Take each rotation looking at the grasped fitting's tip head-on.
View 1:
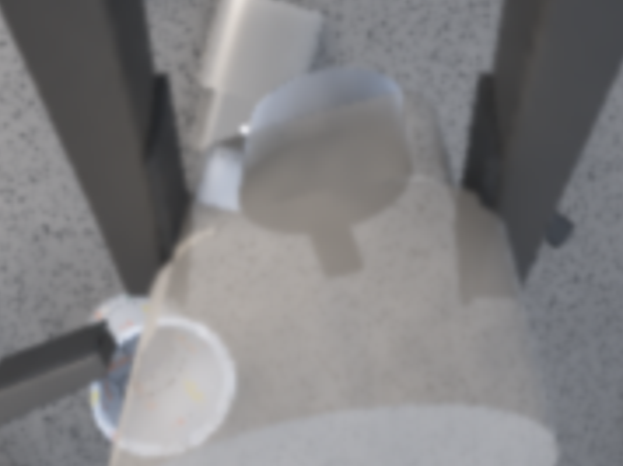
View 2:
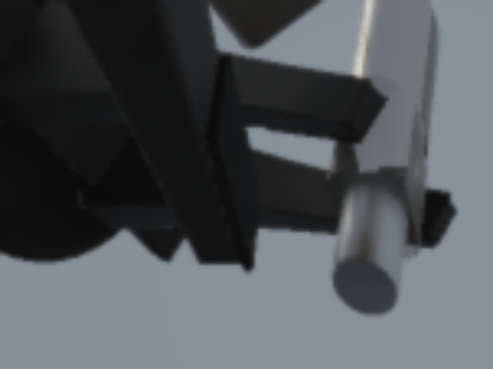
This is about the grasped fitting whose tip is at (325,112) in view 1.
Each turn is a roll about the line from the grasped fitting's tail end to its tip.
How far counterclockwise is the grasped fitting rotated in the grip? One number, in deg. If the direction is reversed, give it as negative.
-18
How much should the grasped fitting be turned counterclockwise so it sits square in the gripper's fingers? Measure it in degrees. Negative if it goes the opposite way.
18
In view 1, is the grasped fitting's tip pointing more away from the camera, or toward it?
Away
